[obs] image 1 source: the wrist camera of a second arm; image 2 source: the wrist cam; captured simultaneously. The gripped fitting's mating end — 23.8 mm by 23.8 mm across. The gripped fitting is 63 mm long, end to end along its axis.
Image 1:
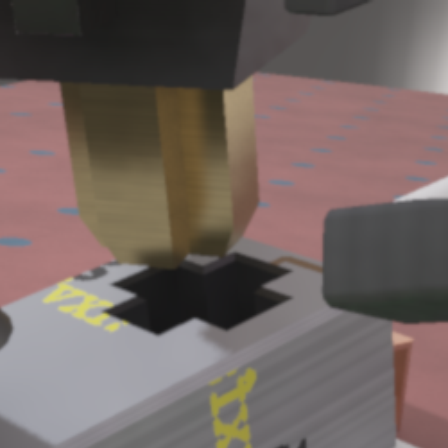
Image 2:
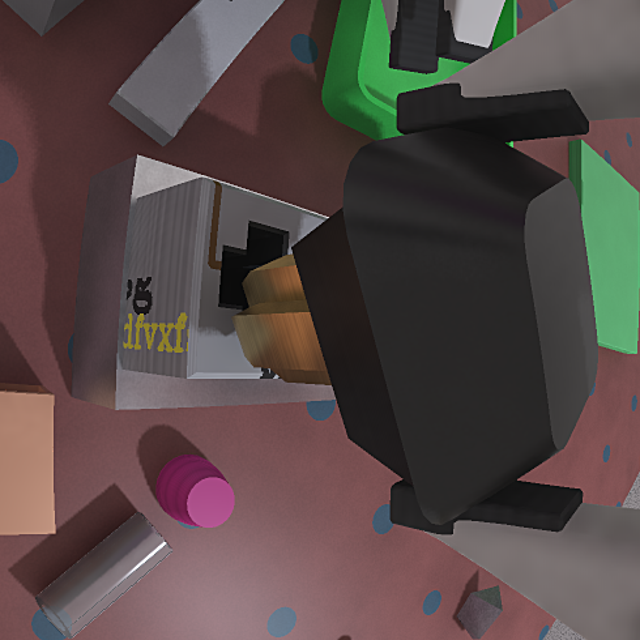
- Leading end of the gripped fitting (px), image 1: (173, 241)
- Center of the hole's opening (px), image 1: (199, 290)
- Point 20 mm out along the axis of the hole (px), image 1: (181, 153)
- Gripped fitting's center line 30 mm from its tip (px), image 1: (150, 27)
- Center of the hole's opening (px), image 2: (265, 283)
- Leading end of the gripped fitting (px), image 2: (269, 318)
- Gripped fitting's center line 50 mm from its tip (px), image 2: (492, 310)
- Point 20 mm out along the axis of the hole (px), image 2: (335, 279)
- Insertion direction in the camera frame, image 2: [-0.83, -0.01, 0.56]
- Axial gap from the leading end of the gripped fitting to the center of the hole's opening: 4.8 mm
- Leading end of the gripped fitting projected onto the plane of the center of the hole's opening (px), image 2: (254, 318)
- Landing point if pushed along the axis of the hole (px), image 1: (177, 271)
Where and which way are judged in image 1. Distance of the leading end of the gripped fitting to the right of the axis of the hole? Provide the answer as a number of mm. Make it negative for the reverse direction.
-2.8
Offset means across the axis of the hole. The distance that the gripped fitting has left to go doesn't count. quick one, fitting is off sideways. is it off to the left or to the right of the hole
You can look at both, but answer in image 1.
to the left
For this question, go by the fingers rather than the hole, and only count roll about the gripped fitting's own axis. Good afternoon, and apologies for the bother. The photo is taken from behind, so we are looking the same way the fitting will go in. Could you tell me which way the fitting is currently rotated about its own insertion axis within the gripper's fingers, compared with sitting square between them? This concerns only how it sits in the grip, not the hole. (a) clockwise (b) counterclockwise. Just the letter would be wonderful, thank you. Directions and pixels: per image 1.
b
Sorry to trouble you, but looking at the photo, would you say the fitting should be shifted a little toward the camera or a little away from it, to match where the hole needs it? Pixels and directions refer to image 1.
toward
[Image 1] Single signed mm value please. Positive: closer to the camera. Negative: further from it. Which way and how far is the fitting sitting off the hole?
-8.1
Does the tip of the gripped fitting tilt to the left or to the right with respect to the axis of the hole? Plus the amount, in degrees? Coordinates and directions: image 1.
Left, 2 deg
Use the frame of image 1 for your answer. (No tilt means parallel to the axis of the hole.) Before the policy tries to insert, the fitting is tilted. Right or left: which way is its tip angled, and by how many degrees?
Left, 2 degrees
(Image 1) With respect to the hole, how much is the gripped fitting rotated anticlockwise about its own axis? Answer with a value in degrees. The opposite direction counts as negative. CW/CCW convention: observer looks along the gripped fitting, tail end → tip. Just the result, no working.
27
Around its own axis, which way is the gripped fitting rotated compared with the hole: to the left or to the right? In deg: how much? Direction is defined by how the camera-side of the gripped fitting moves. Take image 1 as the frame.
Right, 27 deg
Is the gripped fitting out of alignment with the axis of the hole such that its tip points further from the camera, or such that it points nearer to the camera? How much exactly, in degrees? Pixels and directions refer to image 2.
Further, 1 deg
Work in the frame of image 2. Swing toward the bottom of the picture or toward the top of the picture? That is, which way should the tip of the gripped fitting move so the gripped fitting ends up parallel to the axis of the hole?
Up
